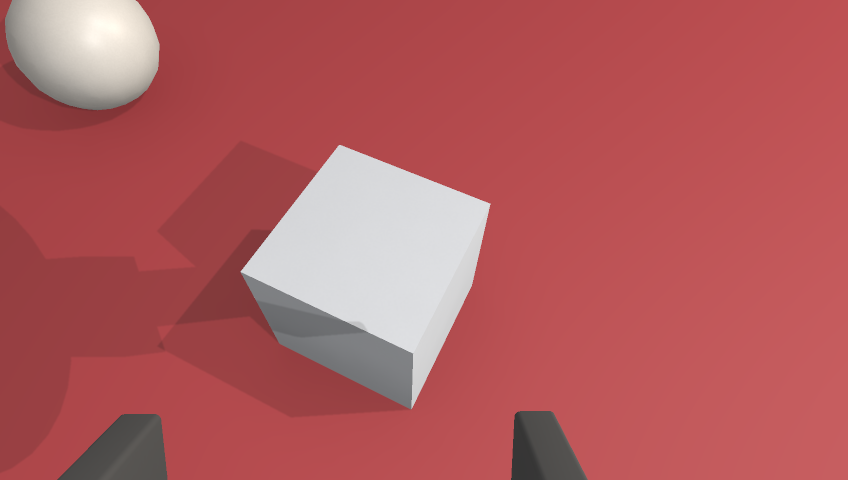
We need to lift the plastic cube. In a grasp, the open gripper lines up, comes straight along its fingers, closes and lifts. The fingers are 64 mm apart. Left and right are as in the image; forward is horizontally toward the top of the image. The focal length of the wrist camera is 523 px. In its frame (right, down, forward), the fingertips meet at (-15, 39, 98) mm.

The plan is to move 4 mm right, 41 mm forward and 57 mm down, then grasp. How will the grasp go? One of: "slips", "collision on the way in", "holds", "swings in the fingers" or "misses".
slips
